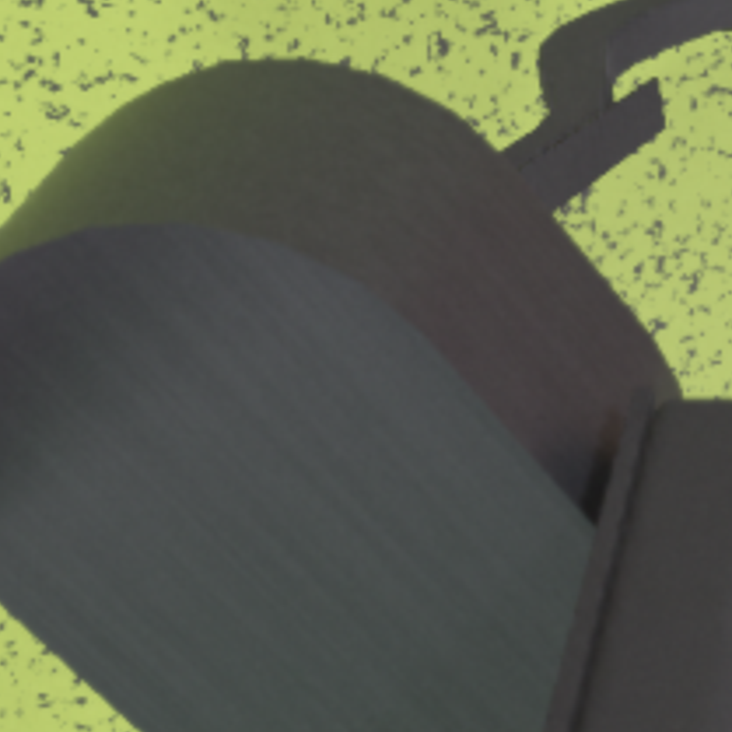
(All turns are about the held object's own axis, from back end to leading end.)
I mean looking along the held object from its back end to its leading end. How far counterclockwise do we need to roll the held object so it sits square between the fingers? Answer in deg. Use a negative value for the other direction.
-30
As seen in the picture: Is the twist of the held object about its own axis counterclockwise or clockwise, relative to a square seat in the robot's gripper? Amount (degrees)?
30 deg counterclockwise
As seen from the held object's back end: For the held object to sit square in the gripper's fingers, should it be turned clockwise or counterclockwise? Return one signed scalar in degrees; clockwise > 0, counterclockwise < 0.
+30
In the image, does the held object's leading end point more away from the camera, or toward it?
Away
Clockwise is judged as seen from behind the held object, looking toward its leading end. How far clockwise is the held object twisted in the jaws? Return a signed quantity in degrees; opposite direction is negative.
-30
